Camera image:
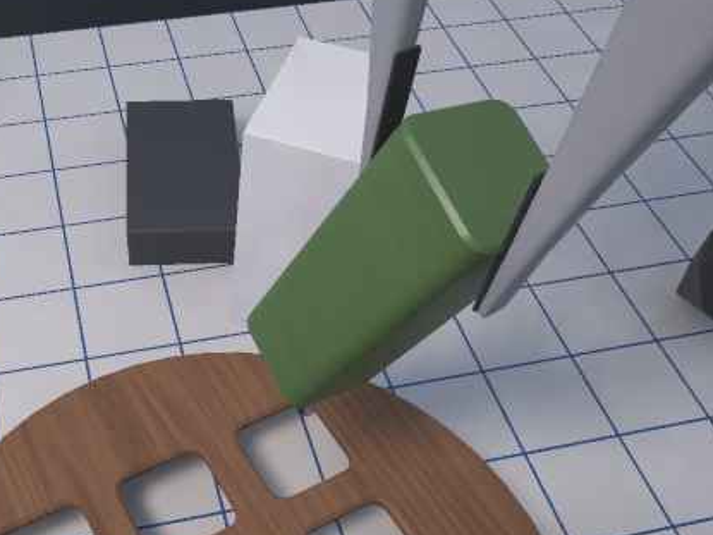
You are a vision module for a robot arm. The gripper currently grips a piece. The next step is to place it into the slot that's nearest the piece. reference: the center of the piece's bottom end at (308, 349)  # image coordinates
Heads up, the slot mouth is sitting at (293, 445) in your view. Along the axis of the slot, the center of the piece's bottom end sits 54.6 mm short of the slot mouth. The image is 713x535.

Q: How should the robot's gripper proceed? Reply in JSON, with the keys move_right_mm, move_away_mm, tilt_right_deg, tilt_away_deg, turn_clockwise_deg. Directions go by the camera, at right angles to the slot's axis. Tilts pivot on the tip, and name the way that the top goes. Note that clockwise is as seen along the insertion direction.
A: {"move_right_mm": 2.3, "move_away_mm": 1.8, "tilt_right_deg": -20, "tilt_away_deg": 6, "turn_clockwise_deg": 1}
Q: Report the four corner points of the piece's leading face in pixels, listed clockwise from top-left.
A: (244, 318), (324, 293), (370, 378), (290, 410)
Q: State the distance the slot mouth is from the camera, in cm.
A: 25.5 cm
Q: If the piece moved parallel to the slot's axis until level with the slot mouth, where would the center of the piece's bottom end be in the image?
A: (286, 448)
